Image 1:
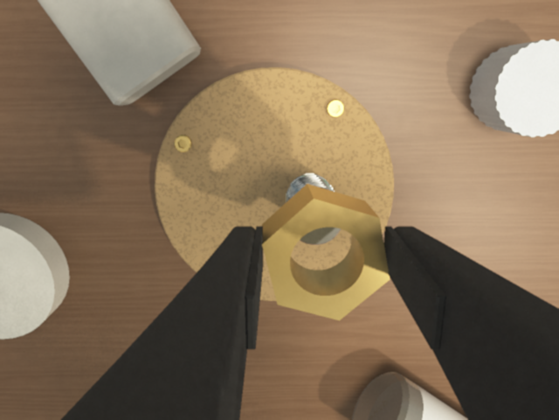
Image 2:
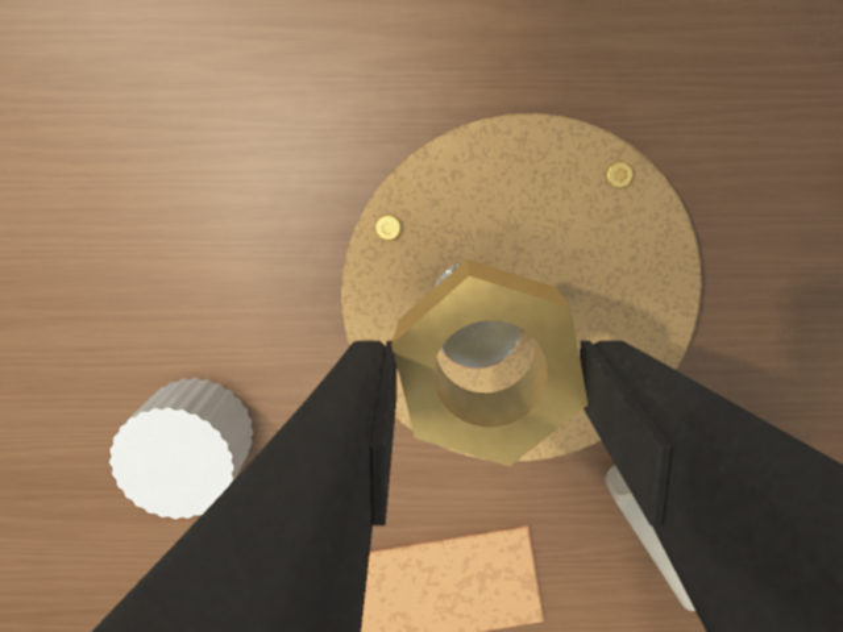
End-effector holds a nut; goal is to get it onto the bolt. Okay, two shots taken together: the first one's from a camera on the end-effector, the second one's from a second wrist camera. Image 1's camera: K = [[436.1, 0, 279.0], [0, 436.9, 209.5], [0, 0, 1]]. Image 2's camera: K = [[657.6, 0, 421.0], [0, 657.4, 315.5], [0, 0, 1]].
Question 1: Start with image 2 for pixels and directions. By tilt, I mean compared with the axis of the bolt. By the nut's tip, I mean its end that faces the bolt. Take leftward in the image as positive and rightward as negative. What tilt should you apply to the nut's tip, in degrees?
2°

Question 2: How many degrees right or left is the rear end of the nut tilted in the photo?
2° left.

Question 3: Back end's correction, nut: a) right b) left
a

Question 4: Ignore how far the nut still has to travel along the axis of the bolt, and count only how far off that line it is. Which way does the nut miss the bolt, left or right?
right

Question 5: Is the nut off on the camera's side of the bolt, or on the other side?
the camera's side

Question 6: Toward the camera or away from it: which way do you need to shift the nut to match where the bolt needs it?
Away
